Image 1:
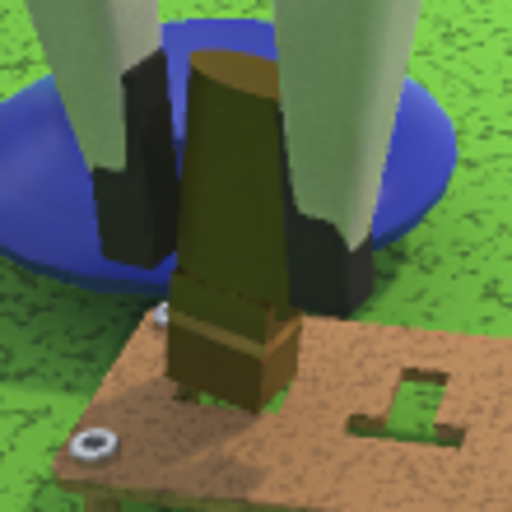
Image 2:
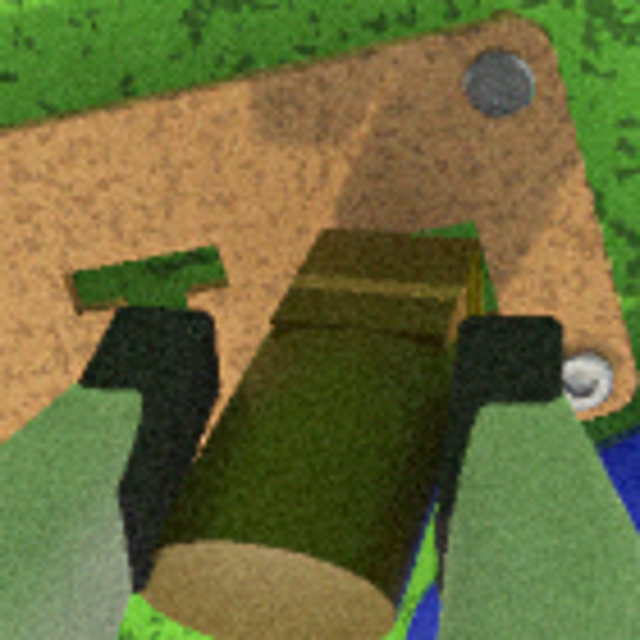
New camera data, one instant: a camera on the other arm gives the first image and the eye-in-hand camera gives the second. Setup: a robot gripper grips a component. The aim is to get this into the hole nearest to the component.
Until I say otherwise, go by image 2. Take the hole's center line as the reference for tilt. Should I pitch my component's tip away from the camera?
Yes.
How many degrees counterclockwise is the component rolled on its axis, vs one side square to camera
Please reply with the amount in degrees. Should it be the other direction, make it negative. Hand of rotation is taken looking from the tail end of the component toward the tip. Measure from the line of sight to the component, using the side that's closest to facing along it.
23
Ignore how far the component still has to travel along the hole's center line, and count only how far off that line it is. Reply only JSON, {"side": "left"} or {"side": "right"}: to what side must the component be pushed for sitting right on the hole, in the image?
{"side": "right"}
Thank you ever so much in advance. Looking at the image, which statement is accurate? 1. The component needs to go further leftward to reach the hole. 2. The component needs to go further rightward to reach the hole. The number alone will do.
2
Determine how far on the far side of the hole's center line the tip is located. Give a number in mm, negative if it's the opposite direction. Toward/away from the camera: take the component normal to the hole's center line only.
-1.8
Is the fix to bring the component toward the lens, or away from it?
Away from the lens, 1.8 mm.
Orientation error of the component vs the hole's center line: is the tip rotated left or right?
Right
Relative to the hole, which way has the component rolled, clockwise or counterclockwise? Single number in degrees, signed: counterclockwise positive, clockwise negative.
-14
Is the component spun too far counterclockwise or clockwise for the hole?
Clockwise
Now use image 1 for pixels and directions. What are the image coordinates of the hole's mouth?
[236, 384]
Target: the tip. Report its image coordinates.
[230, 378]
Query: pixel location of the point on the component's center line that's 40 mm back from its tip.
[252, 131]
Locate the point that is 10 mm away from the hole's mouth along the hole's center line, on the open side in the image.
[231, 326]
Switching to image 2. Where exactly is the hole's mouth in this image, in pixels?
[410, 286]
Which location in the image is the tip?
[404, 279]
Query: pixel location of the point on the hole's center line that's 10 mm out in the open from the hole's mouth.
[401, 333]
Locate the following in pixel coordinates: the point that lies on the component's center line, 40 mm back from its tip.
[291, 530]
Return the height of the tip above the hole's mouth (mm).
2.3 mm
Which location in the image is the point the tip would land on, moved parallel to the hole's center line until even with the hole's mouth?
[406, 269]
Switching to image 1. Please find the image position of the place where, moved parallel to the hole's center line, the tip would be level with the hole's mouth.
[231, 391]
